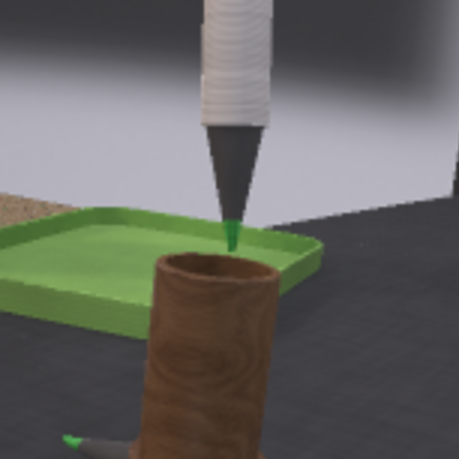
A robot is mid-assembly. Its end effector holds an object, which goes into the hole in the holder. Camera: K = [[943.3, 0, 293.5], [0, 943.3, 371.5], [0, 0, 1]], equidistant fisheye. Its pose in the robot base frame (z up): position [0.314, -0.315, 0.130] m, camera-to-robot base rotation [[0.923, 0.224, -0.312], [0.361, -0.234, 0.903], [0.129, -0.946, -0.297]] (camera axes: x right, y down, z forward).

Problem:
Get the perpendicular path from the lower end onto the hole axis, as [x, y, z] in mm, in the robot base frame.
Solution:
[-1.8, -1.3, 0.0]
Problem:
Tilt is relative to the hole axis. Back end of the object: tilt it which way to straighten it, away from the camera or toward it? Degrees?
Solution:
Toward the camera, 5°
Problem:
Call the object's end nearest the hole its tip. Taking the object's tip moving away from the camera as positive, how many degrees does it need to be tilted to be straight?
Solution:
5°
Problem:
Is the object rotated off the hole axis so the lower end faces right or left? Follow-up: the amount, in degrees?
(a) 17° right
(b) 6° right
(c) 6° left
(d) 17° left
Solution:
b
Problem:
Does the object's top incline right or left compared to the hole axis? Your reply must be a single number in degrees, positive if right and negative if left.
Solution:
-6
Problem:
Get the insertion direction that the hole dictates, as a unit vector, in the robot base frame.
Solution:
[0.00, 0.00, -1.00]
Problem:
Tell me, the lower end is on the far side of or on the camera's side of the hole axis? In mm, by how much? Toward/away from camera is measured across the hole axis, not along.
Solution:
Can't tell exactly from this view: somewhere between 3.0 mm to the camera's side and 9.0 mm to the far side. A closer look or another angle would help.
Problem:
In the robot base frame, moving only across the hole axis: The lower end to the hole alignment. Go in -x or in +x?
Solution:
-x
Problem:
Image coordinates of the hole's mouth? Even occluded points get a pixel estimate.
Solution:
[218, 265]
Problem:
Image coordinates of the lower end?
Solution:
[231, 251]
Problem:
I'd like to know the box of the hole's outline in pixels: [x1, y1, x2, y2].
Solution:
[165, 254, 272, 278]
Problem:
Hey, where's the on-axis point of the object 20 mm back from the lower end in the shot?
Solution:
[234, 143]
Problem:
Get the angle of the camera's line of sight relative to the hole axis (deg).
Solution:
79
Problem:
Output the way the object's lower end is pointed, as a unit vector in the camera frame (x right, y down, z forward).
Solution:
[-0.03, 0.97, 0.23]
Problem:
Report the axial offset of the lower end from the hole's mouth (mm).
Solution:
2.9
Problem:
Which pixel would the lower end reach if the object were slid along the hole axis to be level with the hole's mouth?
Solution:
[230, 266]
